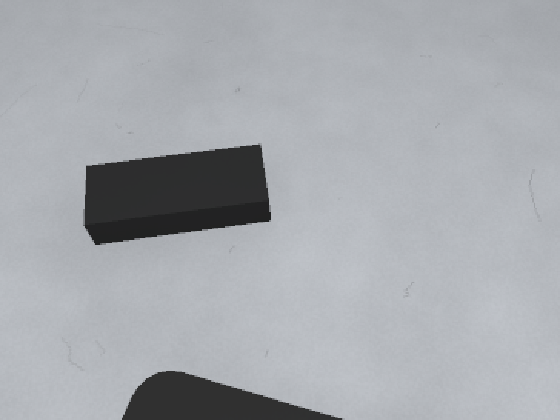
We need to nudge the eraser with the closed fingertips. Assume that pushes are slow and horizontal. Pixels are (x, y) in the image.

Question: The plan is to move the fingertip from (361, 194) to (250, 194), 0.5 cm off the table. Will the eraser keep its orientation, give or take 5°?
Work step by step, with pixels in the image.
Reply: In the image, it goes mostly left.
The center of mass is at (179, 193).
The push's line passes through the center of mass.
Pushing left, through the center of mass, slides it with almost no turn.
Answer: Yes.
